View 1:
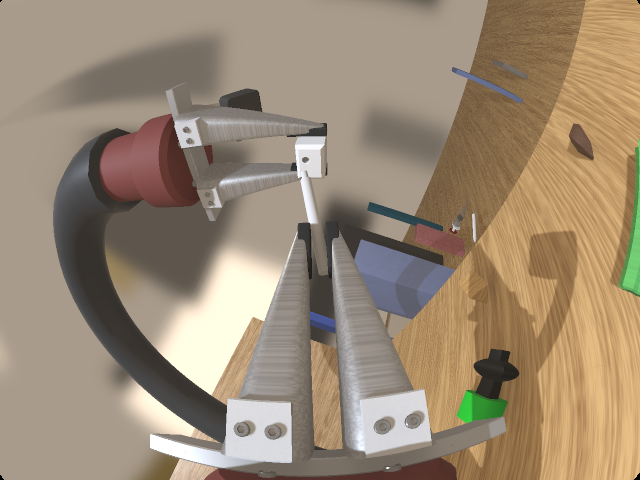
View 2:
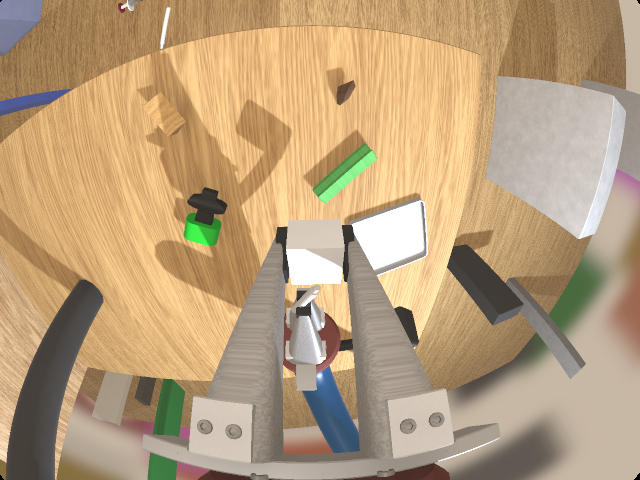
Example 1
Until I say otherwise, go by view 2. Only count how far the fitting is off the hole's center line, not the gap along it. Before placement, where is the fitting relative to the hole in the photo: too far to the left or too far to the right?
It's too far to the left.
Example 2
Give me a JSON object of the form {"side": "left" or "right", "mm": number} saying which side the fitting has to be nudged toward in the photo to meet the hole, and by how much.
{"side": "right", "mm": 1.7}
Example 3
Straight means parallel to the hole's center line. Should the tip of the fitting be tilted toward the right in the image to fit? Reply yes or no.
no
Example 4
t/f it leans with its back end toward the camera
false
